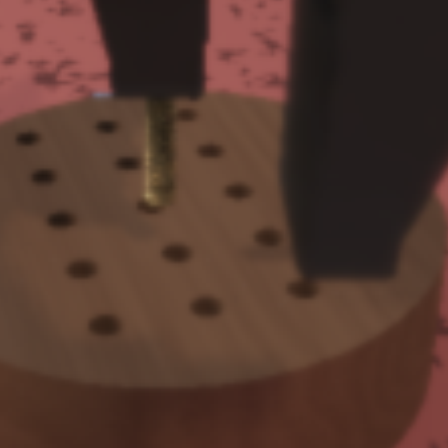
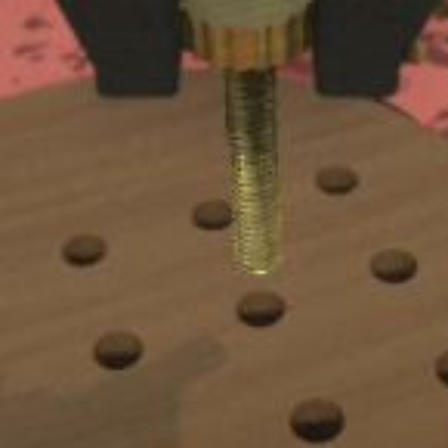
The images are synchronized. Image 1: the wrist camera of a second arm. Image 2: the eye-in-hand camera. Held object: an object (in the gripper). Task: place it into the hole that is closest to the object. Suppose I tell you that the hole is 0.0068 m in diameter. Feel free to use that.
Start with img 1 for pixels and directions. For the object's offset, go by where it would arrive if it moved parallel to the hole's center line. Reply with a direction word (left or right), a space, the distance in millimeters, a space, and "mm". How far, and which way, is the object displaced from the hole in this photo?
left 3 mm
